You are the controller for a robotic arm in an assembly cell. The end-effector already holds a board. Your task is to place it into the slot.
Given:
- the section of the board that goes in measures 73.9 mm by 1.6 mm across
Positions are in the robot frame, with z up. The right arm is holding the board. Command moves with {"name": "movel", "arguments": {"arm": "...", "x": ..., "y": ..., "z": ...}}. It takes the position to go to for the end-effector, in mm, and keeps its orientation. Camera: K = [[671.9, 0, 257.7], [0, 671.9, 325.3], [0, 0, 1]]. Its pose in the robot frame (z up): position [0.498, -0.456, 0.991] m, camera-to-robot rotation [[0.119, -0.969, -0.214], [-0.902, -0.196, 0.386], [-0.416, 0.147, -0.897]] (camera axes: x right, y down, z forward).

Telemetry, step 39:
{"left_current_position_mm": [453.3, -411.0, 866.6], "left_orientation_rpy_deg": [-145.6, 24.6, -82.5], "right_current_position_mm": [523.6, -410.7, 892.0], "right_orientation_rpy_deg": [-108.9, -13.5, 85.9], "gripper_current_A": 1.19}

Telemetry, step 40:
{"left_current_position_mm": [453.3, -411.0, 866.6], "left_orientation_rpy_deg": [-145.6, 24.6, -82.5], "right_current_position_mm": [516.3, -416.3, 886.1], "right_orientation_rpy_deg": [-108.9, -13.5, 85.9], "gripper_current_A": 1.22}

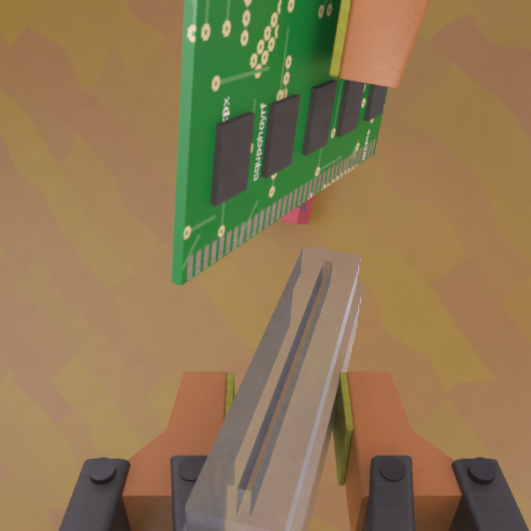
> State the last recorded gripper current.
1.22 A

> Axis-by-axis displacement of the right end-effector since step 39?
[-7.3, -5.6, -5.9]

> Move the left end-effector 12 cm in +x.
{"name": "movel", "arguments": {"arm": "left", "x": 573.3, "y": -411.0, "z": 866.6}}

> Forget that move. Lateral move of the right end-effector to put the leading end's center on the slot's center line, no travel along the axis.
{"name": "movel", "arguments": {"arm": "right", "x": 514.0, "y": -420.8, "z": 891.2}}
